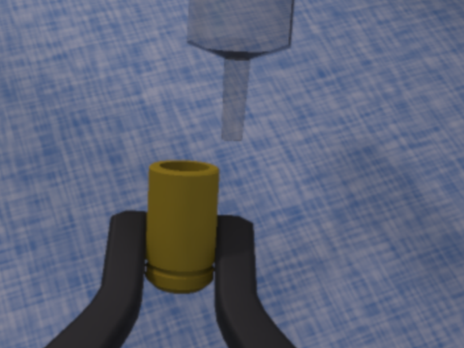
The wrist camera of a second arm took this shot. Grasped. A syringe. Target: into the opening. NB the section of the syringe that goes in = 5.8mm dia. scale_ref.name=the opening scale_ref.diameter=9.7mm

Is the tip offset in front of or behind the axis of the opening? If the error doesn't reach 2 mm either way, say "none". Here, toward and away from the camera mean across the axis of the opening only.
Behind
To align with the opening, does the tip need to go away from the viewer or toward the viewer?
Toward
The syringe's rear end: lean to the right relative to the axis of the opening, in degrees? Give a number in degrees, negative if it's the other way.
+1
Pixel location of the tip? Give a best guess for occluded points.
[231, 140]
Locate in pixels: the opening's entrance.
[184, 166]
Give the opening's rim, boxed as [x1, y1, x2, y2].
[159, 161, 209, 171]
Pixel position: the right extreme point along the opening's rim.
[209, 167]
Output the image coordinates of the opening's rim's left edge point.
[159, 164]
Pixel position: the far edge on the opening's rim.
[185, 161]
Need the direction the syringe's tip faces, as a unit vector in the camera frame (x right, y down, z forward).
[-0.06, 0.99, 0.09]
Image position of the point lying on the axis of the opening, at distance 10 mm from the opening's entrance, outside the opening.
[186, 114]
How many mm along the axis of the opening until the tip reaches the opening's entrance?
2.7 mm
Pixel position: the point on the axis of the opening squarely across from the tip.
[184, 152]
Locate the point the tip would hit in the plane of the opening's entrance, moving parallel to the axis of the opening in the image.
[230, 152]
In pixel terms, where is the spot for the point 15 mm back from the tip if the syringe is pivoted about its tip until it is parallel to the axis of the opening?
[235, 71]
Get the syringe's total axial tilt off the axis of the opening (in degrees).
7°
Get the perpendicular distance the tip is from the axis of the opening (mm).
21.4 mm
